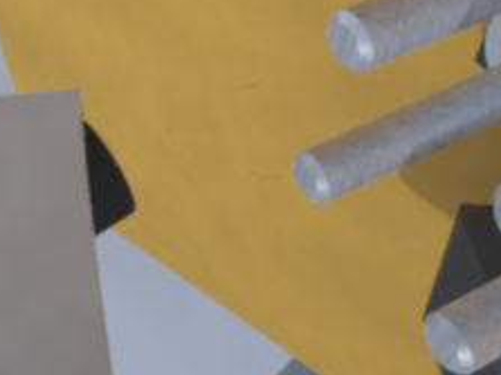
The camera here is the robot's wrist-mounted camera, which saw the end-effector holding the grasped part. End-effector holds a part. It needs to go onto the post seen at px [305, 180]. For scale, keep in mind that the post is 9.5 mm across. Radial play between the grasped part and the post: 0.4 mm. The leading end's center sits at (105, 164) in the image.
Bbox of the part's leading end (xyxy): [76, 116, 136, 212]
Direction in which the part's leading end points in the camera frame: [0.85, -0.49, 0.22]
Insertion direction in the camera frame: [0.90, -0.34, 0.28]
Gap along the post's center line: 22.9 mm
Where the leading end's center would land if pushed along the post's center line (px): (206, 122)

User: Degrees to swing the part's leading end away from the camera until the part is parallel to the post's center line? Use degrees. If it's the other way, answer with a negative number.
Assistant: 5.1

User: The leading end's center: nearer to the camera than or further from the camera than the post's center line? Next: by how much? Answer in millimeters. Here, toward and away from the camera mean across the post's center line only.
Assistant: 28.5 mm further

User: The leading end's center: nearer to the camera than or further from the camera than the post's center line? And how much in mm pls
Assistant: 28.5 mm further

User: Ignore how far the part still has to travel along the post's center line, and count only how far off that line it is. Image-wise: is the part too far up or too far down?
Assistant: Too far up

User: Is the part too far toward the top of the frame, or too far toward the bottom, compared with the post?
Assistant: Too far toward the top
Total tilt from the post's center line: 9.9°
